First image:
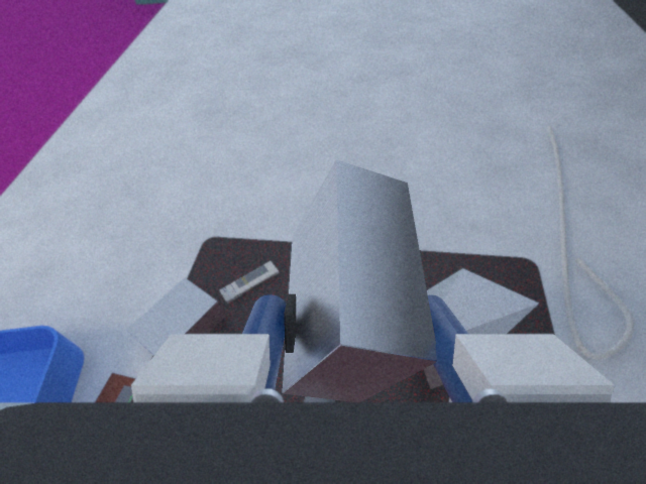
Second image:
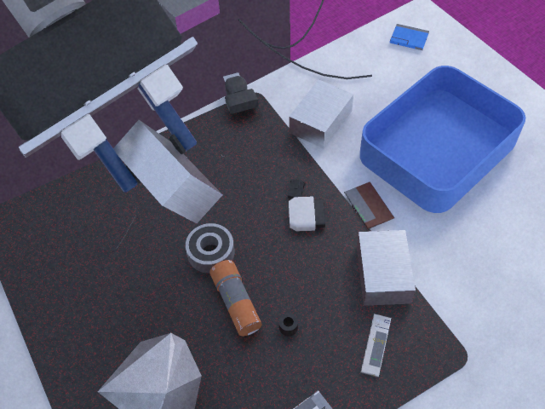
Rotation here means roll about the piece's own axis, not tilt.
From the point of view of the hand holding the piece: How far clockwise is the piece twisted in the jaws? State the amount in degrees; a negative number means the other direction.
22
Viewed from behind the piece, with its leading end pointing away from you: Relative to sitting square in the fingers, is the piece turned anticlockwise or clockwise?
Clockwise
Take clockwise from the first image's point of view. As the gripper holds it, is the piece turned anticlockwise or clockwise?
Clockwise
